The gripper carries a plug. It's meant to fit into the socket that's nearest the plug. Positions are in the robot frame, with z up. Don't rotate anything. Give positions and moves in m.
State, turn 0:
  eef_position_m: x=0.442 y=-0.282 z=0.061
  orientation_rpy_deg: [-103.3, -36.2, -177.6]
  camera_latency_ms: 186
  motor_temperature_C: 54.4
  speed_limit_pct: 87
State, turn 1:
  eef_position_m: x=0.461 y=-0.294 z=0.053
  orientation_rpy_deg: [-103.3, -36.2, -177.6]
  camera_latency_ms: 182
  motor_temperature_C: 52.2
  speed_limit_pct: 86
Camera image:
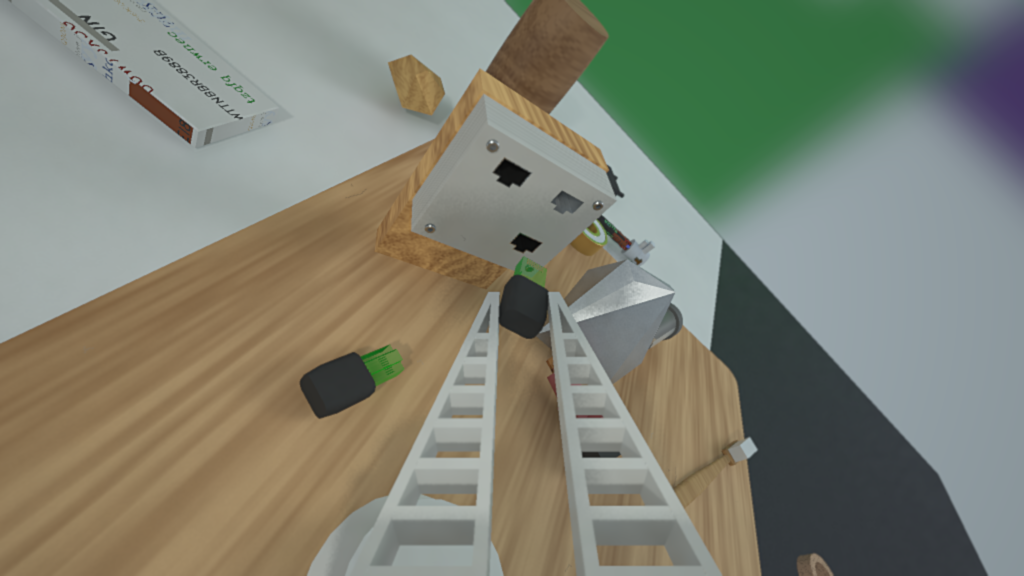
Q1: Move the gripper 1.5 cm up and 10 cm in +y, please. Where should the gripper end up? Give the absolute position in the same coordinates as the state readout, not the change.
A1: x=0.461 y=-0.194 z=0.068

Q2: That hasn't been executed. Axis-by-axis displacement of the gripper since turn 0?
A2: x=0.019 y=-0.012 z=-0.008

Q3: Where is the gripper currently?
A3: x=0.461 y=-0.294 z=0.053
